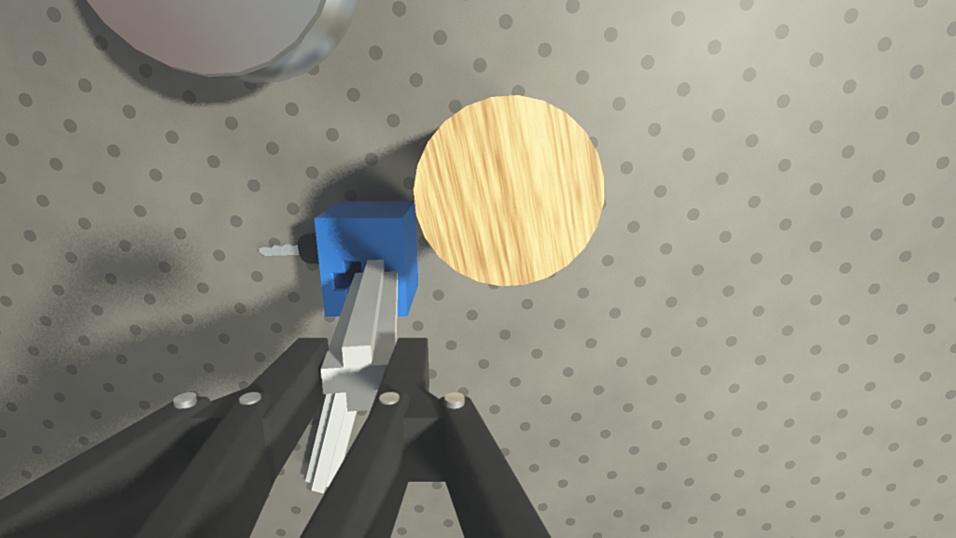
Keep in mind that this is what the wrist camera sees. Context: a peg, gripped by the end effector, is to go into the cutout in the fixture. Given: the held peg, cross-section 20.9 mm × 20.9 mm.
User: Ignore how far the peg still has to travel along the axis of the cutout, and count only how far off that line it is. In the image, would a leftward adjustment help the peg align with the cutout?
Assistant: Yes
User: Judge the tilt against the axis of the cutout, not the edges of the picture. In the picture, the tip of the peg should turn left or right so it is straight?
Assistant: right
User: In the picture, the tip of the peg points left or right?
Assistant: left
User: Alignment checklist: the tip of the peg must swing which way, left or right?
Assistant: right
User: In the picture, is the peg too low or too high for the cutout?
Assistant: It's too high in the picture.
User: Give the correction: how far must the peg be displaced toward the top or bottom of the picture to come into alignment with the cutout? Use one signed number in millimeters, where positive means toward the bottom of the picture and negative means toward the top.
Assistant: +2 mm
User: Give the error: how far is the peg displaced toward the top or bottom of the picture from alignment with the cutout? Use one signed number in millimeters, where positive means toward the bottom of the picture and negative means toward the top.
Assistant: -2 mm
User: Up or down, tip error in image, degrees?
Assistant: Down 3°
